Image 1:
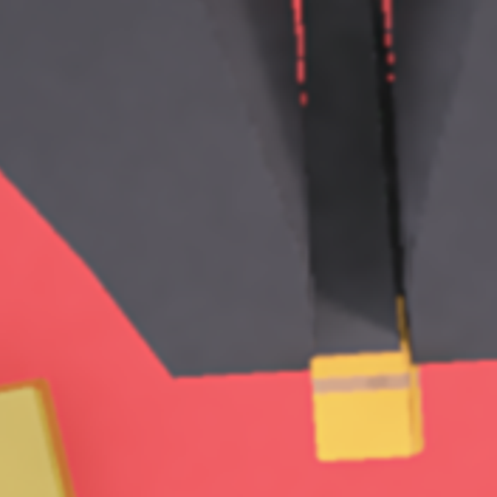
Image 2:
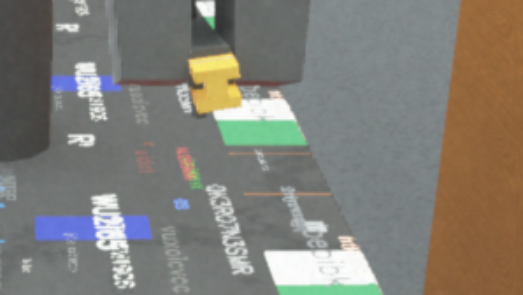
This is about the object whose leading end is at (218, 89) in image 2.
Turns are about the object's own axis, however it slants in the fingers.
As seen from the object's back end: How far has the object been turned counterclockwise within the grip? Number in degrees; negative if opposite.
-9.0
